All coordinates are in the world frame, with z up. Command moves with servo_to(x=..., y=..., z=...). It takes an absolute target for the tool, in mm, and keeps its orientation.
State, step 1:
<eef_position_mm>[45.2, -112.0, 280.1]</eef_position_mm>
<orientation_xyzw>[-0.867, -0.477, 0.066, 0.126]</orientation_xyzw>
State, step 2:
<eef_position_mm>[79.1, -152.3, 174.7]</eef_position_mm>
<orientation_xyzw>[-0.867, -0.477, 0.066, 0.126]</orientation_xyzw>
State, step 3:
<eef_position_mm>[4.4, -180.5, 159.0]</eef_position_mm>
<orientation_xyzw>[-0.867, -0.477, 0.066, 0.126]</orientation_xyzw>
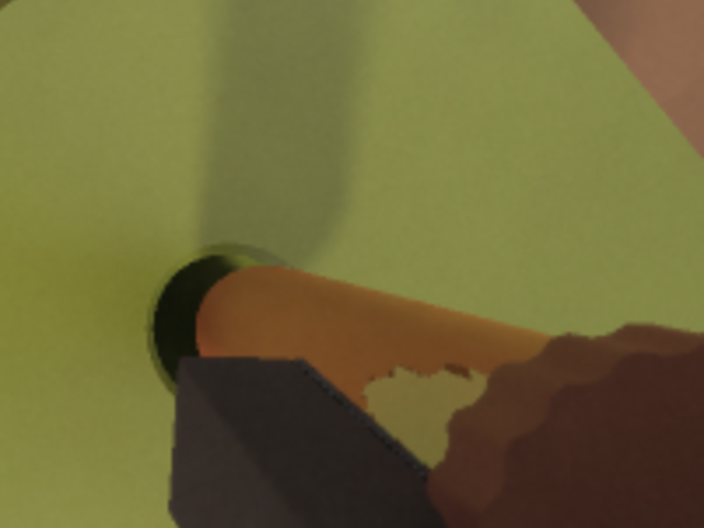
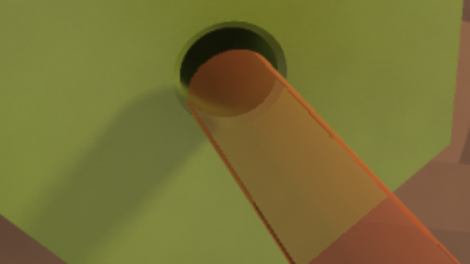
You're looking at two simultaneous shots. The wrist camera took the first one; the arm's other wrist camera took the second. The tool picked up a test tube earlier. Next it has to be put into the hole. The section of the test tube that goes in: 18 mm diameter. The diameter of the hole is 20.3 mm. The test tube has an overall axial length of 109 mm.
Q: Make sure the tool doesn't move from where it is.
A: servo_to(x=4.4, y=-180.5, z=159.0)

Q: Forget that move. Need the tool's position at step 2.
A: [79.1, -152.3, 174.7]
